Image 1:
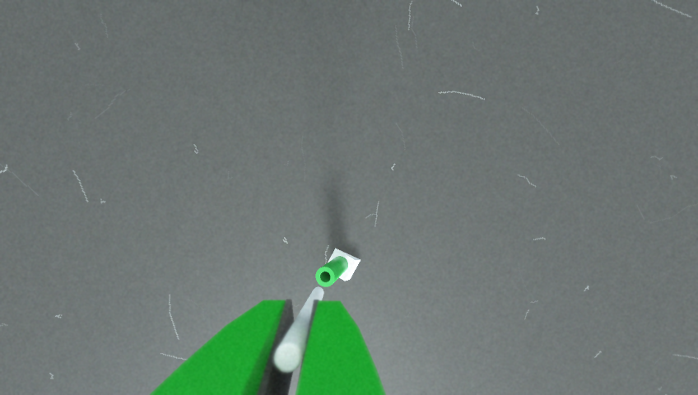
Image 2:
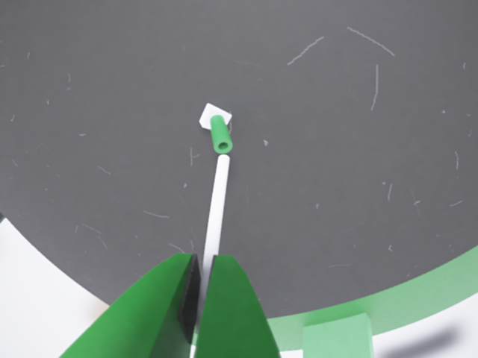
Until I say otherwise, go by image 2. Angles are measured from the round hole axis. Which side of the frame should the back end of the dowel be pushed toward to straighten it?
Right
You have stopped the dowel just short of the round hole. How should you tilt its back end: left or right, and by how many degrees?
Right, 17°
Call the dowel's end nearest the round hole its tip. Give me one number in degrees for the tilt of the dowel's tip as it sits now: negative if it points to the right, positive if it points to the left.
-17°
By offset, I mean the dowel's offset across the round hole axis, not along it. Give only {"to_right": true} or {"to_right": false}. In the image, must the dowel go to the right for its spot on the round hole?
{"to_right": true}
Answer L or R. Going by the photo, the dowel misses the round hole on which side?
L
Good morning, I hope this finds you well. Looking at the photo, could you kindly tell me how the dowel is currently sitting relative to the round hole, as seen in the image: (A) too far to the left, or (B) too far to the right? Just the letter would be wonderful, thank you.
A
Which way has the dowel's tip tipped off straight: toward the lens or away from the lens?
Toward the lens, by 8°.
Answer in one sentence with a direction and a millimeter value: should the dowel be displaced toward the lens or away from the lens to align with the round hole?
It should be displaced 3 mm away from the lens.
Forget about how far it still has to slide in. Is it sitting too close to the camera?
Yes
